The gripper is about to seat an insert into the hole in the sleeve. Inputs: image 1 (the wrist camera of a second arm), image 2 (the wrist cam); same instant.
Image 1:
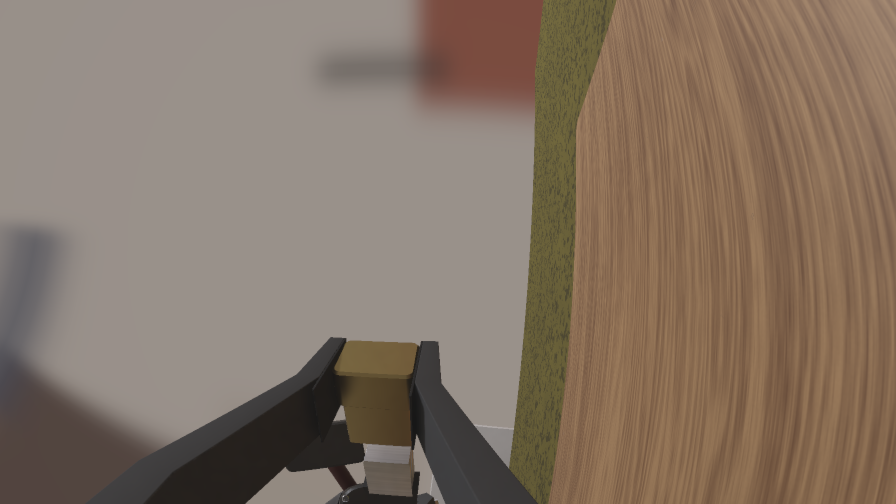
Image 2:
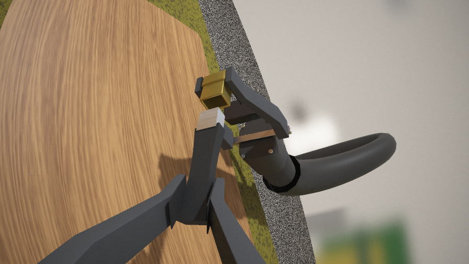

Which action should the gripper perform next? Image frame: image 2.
It's lined up and straight, so push it straight in.
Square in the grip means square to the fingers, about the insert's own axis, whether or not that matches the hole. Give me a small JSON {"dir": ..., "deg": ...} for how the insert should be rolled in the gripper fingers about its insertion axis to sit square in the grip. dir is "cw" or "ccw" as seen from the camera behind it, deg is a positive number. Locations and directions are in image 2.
{"dir": "cw", "deg": 24.7}
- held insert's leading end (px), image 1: [388, 452]
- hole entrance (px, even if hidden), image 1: [385, 429]
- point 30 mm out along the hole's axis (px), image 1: [392, 485]
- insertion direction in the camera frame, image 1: [0.00, -0.95, -0.32]
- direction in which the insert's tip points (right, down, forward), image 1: [0.00, -0.95, -0.32]
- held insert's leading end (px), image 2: [212, 113]
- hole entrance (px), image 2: [214, 103]
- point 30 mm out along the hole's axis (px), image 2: [209, 133]
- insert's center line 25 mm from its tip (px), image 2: [207, 140]
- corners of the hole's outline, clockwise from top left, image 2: [202, 101], [220, 95], [227, 105], [209, 110]
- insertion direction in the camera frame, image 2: [0.07, -0.79, 0.61]
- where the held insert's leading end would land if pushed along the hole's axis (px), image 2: [214, 103]
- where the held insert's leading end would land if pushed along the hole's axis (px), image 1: [385, 429]
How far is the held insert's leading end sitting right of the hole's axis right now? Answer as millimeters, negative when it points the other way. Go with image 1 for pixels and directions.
0.1
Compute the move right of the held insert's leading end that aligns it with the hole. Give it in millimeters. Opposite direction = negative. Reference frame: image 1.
-0.1
